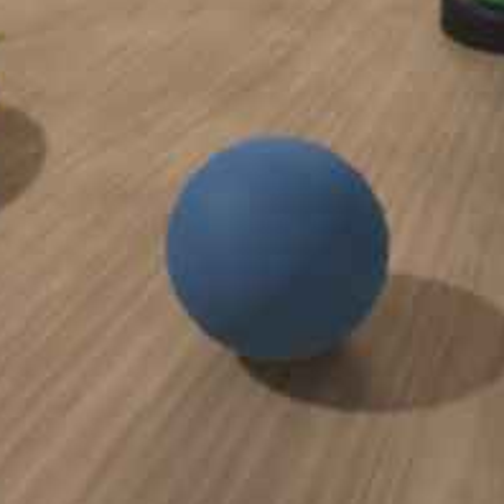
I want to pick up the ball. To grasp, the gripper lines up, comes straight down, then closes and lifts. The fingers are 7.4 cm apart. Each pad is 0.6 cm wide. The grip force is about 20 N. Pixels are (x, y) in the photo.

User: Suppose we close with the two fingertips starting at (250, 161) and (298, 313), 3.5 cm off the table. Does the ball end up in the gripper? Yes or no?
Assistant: Yes
